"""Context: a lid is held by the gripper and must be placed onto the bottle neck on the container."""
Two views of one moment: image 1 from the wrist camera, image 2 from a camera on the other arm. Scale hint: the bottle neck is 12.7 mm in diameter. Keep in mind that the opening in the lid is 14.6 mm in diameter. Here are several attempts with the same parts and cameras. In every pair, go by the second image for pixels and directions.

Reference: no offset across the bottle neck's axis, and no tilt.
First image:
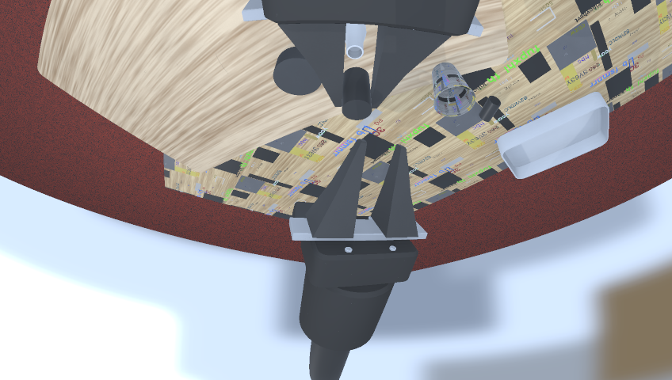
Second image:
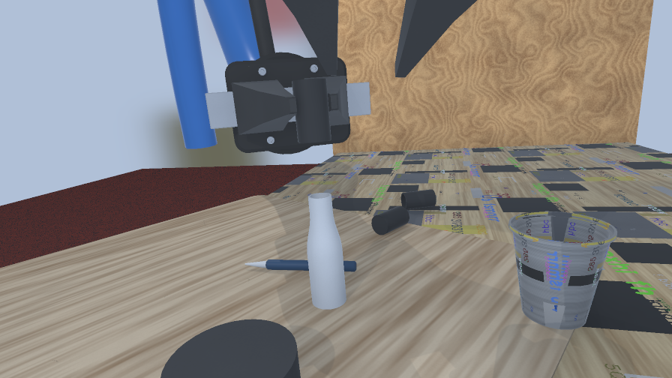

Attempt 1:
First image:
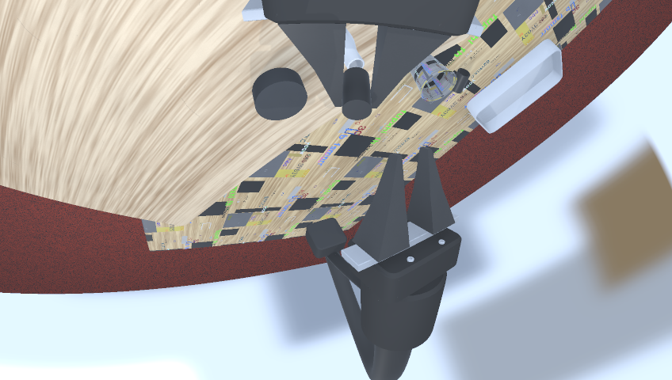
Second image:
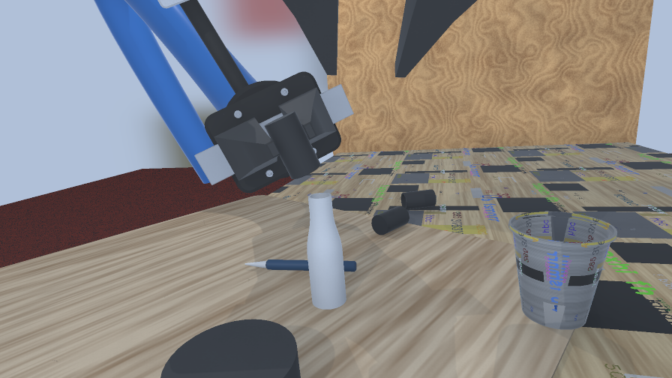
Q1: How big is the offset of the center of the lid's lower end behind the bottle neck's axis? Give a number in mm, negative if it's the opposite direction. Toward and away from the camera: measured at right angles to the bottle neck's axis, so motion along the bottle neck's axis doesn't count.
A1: 0.8
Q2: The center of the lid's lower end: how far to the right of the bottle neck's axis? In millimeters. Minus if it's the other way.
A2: -6.0
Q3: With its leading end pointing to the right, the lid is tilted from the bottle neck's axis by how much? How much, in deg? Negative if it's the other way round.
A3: 20.3
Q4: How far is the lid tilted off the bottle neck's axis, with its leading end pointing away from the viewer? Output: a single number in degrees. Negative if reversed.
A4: 2.8
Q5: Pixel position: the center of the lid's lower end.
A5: x=306, y=171
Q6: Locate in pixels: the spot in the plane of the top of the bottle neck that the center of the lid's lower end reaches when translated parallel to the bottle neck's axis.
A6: x=308, y=196
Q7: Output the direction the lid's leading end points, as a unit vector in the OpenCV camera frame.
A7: [0.41, 0.86, 0.30]
